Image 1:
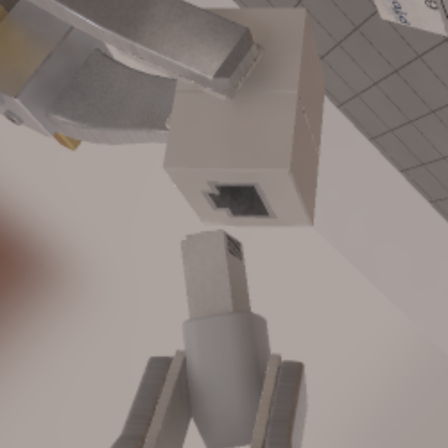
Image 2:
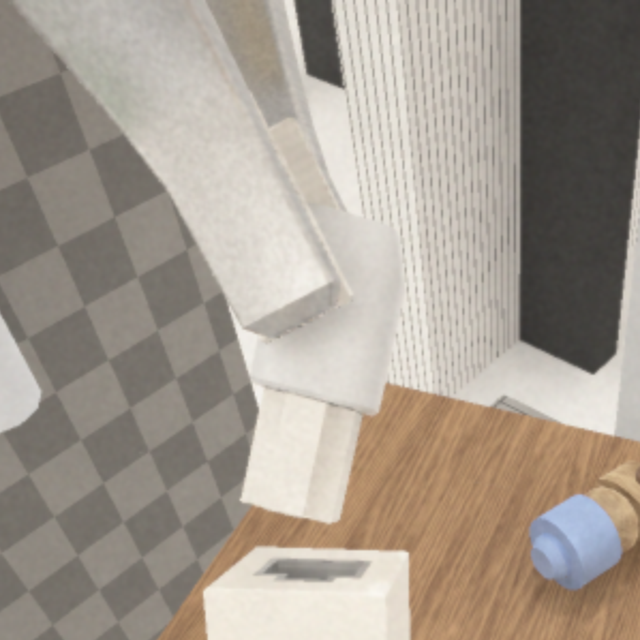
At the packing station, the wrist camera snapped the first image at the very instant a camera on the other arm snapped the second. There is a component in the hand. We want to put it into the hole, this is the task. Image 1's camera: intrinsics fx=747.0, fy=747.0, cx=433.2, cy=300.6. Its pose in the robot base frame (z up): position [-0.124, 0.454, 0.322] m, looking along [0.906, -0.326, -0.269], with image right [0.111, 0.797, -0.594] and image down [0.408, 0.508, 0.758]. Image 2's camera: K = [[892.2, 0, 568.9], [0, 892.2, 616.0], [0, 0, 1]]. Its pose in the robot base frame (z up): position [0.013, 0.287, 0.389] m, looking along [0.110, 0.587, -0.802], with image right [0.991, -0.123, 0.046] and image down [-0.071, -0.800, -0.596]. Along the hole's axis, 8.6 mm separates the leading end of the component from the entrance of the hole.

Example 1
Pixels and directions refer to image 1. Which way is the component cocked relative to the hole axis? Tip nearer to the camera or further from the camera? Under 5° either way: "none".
nearer
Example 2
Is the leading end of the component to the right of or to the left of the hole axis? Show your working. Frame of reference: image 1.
Tip at (214, 238), hole at (243, 201)
Gap along the axis ≈ 8.6 mm
Pushed straight in, it lands at (220, 196)
Its miss has a component of 23.1 px to the left
Scale that way ≈ 5.55 px/mm
Offset = 23.1 / 5.55 = 4.2 mm
So: left
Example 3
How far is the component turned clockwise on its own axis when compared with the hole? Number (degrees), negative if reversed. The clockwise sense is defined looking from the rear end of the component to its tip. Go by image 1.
-2
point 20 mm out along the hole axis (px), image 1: (231, 300)
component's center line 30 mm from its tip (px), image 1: (235, 402)
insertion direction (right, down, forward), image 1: [0.02, -0.94, 0.34]
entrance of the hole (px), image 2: (314, 567)
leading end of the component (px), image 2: (291, 512)
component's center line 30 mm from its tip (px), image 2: (340, 284)
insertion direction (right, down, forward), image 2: [-0.04, 0.95, 0.31]
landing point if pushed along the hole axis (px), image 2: (294, 574)
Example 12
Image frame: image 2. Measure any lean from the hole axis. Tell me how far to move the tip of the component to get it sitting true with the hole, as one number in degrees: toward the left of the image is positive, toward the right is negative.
-14°
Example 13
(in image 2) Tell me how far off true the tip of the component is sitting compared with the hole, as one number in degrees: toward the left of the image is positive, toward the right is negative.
14°
